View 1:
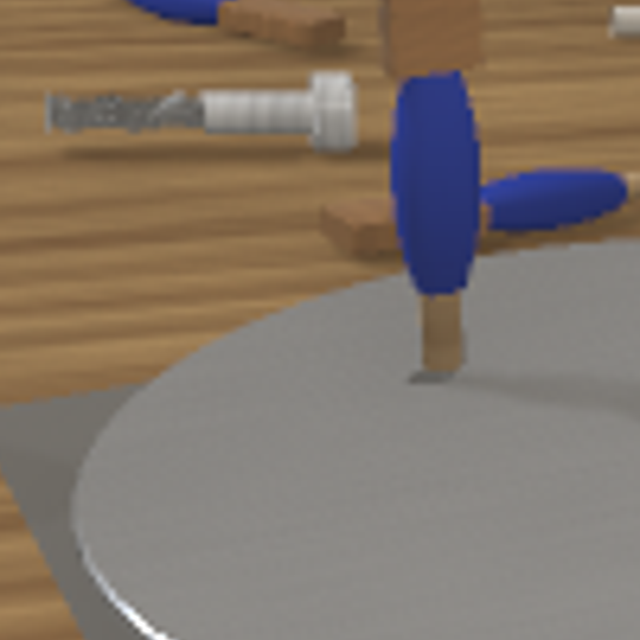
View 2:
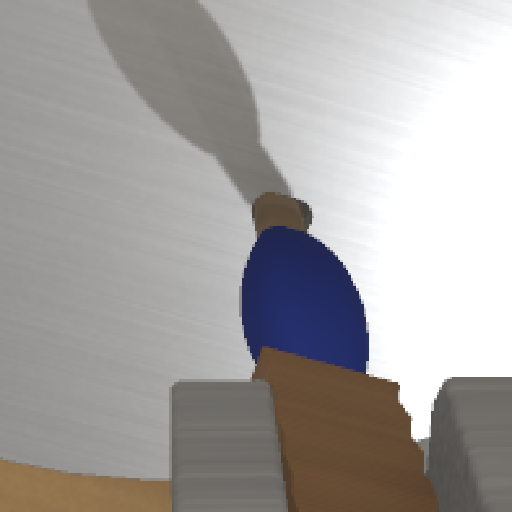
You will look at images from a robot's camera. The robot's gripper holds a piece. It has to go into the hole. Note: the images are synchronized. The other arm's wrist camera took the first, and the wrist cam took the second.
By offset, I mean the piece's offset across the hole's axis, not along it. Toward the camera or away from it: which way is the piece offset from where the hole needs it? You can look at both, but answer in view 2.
Toward

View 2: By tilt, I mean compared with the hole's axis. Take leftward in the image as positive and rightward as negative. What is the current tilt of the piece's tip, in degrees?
2°

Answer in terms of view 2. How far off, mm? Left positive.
0.7 mm

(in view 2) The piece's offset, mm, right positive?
-0.7 mm

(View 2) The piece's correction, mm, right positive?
0.7 mm

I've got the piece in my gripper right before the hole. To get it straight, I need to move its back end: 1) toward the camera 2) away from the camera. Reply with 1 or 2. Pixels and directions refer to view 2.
2
